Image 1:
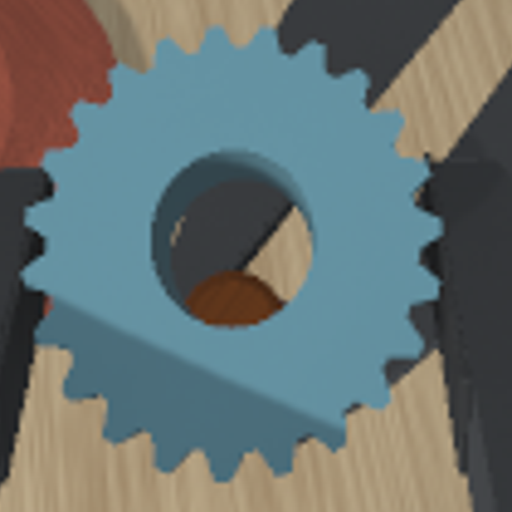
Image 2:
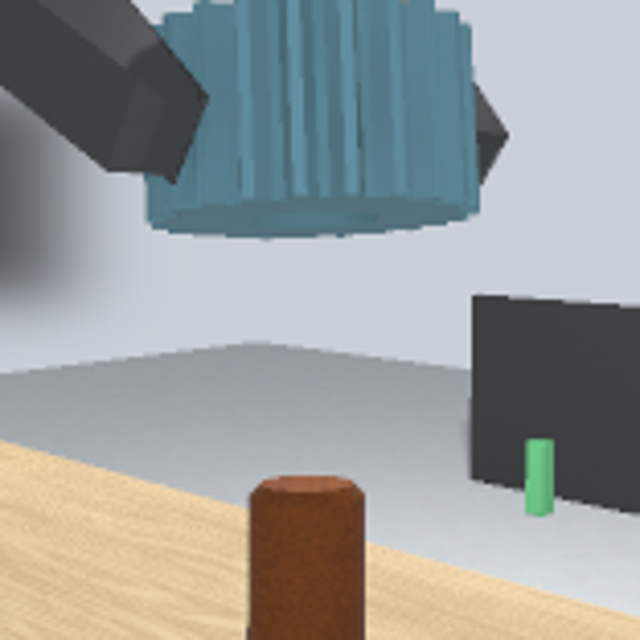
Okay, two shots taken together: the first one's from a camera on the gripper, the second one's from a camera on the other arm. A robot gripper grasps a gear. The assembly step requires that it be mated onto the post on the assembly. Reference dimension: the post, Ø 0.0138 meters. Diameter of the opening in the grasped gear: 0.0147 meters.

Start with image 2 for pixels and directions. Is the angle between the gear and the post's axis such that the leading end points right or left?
Right

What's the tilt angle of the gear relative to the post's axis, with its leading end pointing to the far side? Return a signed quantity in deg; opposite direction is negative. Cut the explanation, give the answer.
-3

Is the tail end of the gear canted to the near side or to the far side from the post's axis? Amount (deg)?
Far side, 3 degrees

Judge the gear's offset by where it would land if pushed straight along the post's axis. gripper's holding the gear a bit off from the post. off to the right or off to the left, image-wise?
to the right

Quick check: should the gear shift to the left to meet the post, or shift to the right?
It should shift to the left.

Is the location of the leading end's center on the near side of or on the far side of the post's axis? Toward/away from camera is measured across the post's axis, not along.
Near side

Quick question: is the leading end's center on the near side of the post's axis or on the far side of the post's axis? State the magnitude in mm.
Near side, 4.6 mm

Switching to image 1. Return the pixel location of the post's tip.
(231, 329)

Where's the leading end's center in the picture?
(241, 254)

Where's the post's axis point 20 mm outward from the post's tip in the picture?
(224, 310)

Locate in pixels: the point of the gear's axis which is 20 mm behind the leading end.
(232, 237)

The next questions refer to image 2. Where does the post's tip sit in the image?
(306, 483)

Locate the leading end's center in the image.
(314, 220)

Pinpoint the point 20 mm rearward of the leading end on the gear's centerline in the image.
(307, 47)

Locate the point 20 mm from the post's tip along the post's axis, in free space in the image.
(307, 311)

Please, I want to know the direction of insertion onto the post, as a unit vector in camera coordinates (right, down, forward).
[0.00, 1.00, -0.04]

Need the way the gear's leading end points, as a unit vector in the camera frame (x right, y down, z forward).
[0.04, 0.99, -0.09]

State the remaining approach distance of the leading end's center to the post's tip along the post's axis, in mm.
30.4 mm

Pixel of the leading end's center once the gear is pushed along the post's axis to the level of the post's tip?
(313, 490)

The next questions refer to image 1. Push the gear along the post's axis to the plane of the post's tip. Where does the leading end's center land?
(249, 291)

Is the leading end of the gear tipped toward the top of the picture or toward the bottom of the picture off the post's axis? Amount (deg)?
Up, 4 degrees

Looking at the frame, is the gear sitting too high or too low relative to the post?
Too high

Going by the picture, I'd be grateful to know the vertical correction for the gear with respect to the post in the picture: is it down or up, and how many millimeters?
Down, 4.2 mm
